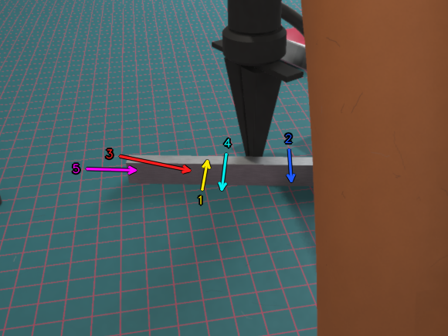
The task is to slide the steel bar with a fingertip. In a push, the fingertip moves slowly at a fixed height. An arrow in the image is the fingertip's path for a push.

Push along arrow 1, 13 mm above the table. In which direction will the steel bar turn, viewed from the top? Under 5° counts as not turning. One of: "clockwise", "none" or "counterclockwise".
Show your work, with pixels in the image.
The push goes from [202, 189] to [207, 161].
In the image, it goes mostly up.
The center of mass is at [228, 170].
The push's line passes left of the center of mass.
Pushing up, left of the center of mass, turns it clockwise.
Answer: clockwise
